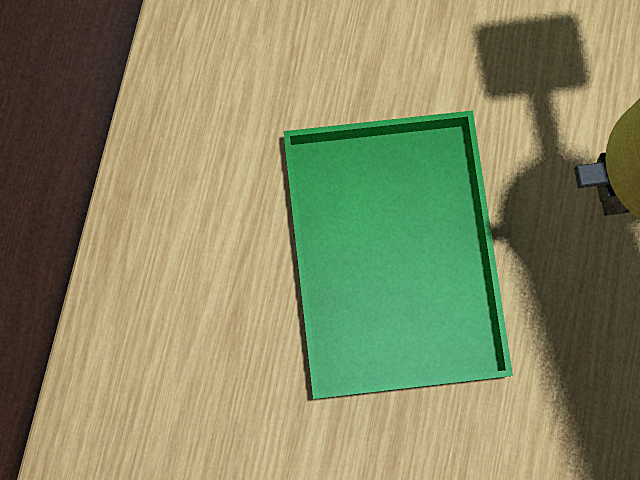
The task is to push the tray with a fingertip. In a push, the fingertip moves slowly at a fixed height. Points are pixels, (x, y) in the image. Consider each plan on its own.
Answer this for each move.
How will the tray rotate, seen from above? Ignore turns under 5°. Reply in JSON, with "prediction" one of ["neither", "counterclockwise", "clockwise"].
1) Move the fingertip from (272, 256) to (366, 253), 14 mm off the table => {"prediction": "neither"}
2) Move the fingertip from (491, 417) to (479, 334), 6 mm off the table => {"prediction": "counterclockwise"}
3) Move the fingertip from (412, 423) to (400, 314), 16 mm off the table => {"prediction": "neither"}
